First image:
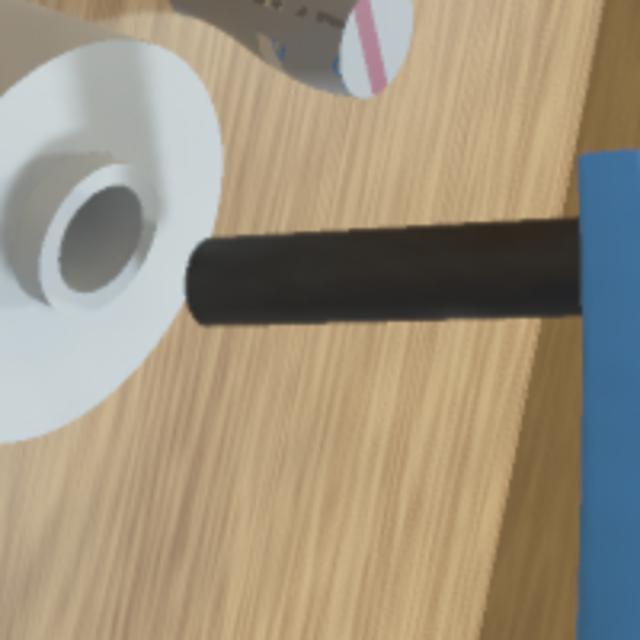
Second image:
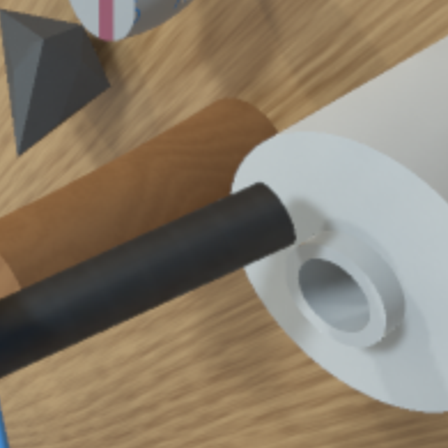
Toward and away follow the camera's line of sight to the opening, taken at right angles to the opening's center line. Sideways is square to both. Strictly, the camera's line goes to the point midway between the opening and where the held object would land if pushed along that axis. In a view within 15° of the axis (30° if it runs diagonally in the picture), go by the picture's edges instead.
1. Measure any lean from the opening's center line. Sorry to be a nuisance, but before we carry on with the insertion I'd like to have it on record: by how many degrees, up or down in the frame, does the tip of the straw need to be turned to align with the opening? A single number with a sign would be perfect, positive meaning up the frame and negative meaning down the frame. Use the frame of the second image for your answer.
+8.1°

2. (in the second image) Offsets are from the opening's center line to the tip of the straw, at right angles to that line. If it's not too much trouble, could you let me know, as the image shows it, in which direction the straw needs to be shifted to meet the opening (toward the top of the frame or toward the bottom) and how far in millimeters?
Toward the bottom of the frame, 13.4 mm

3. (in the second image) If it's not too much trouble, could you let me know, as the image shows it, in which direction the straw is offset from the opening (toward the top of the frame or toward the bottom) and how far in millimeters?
Toward the top of the frame, 13.4 mm

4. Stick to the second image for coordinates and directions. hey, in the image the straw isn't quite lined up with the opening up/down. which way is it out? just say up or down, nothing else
up

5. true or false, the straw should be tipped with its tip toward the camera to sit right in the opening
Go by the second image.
false
